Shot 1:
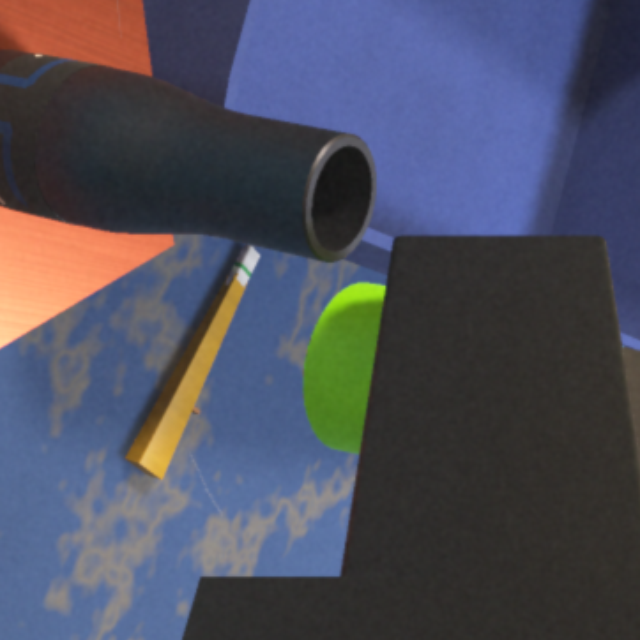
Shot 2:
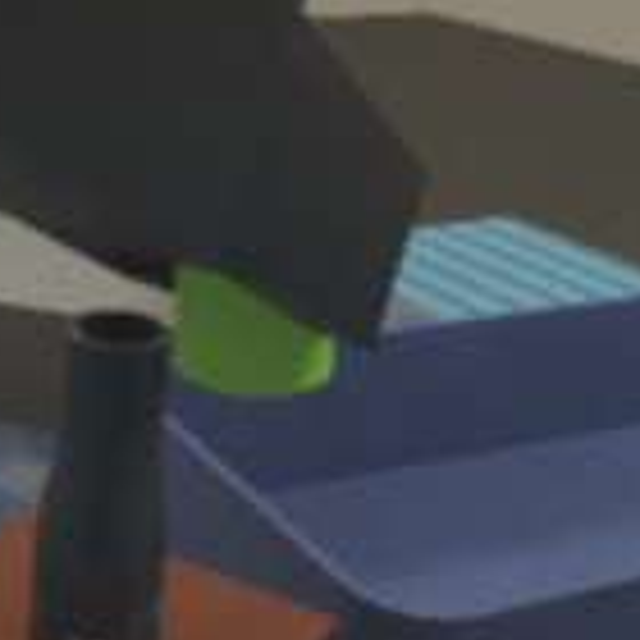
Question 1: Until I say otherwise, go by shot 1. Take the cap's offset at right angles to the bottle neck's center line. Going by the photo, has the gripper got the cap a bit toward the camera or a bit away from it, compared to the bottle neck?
A bit away from the camera, 7.8 mm.

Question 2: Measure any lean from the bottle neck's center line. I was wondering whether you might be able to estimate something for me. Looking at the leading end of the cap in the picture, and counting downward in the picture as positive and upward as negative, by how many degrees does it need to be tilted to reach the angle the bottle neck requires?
-4°

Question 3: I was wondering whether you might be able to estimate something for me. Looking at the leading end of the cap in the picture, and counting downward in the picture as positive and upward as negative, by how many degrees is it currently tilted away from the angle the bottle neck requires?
+4°

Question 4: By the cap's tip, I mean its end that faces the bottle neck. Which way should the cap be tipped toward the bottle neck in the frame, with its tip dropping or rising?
rising

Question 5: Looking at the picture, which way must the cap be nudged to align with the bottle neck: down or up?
Up

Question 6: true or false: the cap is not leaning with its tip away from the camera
false
